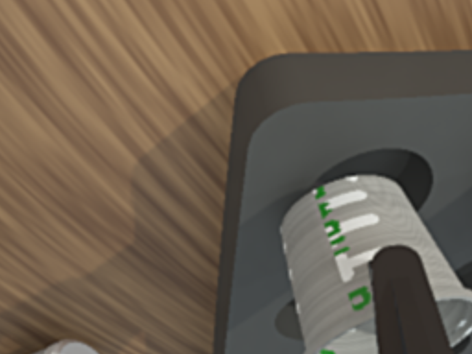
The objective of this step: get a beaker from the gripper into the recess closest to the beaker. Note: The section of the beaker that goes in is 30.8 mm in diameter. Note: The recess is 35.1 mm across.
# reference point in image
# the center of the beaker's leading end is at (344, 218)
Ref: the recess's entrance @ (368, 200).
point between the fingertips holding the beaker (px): (389, 314)
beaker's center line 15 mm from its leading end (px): (364, 268)
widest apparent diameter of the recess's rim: 142 px
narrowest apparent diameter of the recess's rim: 84 px
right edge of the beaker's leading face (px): (403, 193)
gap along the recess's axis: 3.9 mm
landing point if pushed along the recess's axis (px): (339, 207)
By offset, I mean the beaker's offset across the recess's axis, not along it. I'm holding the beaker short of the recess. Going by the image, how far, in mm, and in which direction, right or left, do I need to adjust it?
7.1 mm, right
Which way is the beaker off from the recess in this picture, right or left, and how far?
Left, 7.1 mm
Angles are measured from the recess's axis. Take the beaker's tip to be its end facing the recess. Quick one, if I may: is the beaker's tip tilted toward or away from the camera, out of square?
Toward
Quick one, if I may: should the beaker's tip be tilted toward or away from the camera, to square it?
Away
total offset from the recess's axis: 7.4 mm
